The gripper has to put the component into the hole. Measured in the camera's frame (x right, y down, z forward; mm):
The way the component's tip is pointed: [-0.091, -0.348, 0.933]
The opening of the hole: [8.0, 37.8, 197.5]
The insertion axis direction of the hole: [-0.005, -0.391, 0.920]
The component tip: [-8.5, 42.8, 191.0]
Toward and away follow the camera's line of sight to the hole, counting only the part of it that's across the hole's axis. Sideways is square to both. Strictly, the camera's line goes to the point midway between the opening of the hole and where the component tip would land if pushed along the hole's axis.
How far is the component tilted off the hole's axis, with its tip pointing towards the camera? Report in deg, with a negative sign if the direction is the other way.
-3
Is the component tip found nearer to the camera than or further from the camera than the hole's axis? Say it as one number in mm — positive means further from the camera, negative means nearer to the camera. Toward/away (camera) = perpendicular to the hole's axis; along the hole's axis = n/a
2
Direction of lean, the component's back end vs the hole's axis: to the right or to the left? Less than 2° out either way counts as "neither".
right
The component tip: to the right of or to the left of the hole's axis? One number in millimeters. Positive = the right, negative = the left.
-17
